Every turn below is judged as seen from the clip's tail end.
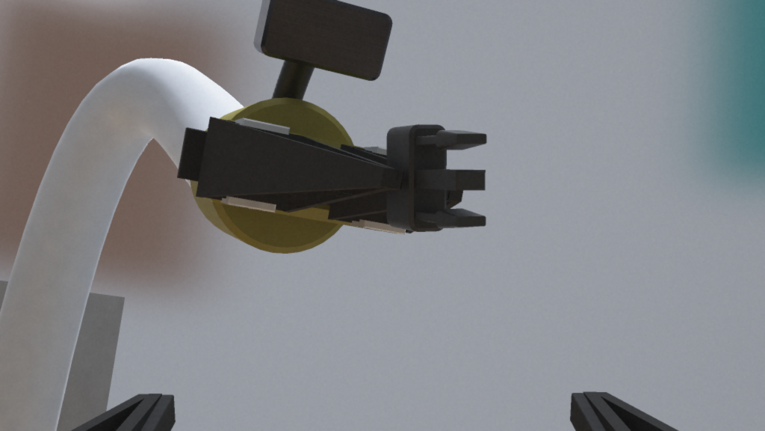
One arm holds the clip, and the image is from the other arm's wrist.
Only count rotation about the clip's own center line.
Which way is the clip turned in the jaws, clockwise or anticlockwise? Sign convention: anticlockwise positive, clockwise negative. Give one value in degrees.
-11
